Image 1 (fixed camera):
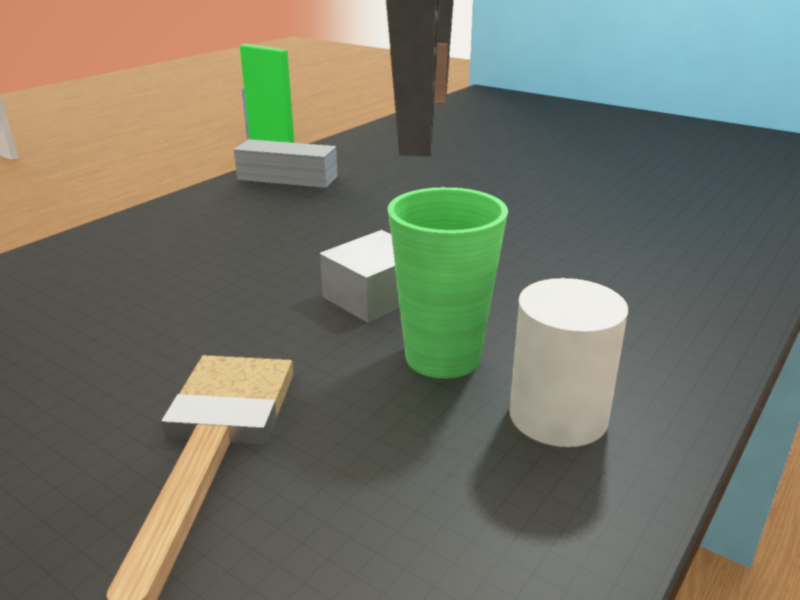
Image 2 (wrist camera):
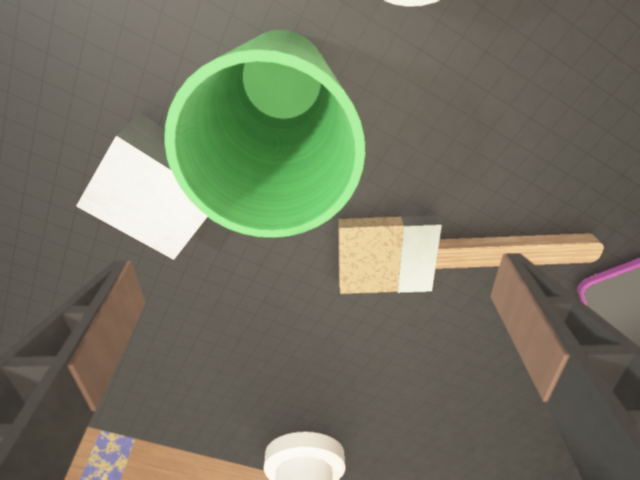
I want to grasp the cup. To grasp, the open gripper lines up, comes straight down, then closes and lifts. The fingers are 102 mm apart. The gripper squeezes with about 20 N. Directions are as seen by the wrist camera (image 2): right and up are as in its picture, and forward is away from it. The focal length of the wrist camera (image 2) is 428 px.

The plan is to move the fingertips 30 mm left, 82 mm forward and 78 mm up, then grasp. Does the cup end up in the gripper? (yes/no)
yes

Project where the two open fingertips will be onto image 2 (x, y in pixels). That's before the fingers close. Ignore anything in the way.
[149, 101] and [363, 98]
